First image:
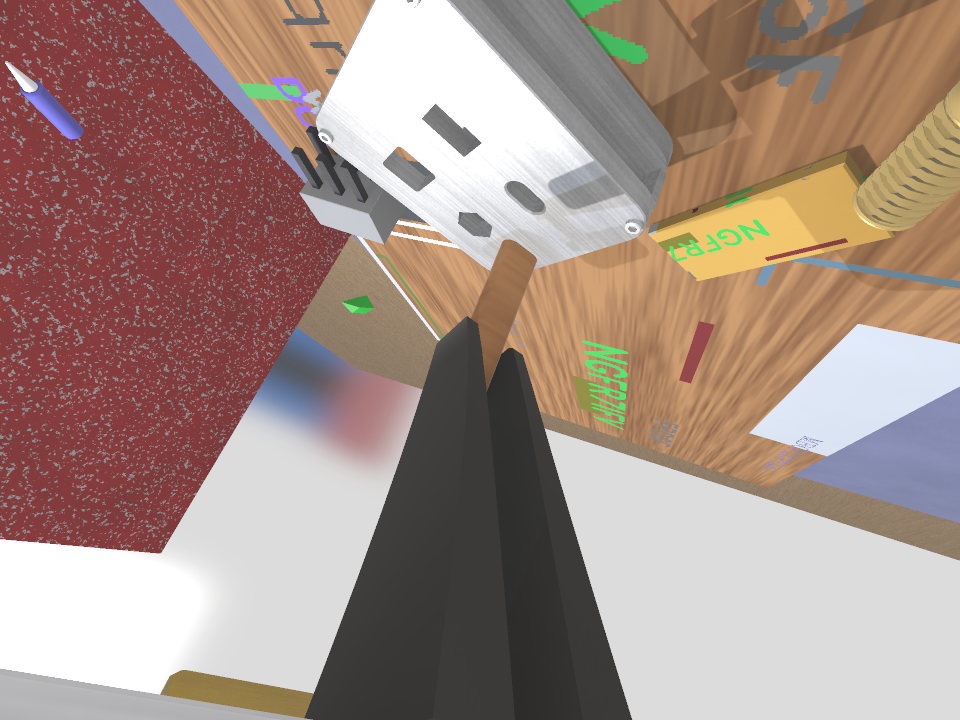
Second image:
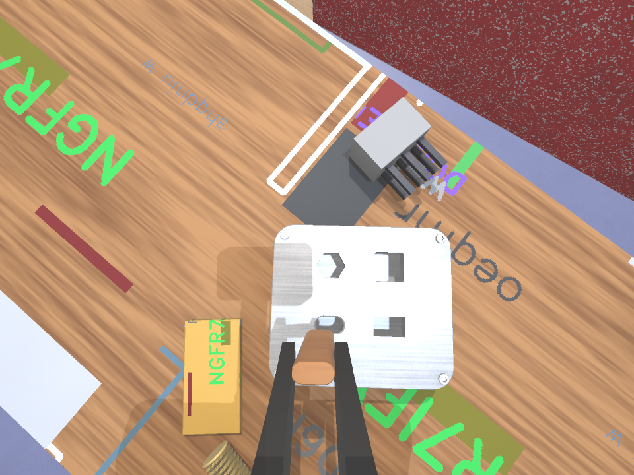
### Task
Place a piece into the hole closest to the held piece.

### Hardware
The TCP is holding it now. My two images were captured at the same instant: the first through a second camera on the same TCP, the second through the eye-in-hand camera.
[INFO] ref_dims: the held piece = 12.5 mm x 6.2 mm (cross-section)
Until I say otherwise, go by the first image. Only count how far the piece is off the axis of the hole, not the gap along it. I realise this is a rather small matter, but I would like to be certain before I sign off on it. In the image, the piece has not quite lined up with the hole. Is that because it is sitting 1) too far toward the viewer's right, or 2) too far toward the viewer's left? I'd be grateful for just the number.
1
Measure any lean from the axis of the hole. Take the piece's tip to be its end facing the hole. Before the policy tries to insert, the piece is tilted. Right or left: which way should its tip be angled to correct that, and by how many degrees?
Right, 2 degrees
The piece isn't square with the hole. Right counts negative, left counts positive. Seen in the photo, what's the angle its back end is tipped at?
-2°
